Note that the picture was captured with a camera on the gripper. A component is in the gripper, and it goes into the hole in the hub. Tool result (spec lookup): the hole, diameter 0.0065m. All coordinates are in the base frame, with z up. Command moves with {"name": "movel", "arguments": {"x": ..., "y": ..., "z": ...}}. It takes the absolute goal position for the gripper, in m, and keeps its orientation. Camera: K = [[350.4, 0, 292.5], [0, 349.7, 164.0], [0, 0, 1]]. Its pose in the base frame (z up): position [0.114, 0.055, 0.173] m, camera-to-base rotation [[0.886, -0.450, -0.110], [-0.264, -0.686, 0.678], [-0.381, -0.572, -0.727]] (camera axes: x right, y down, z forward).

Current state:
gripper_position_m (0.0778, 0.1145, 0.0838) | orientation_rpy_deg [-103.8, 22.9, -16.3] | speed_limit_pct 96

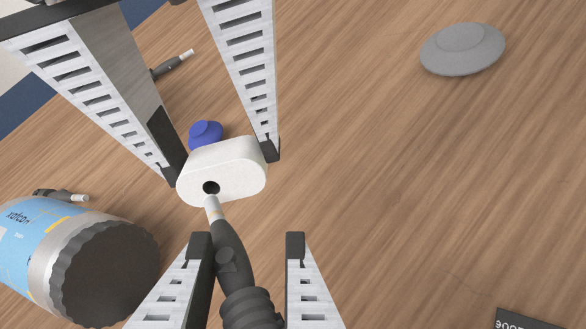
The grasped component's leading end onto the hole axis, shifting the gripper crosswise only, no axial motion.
{"name": "movel", "arguments": {"x": 0.0789, "y": 0.1151, "z": 0.0861}}
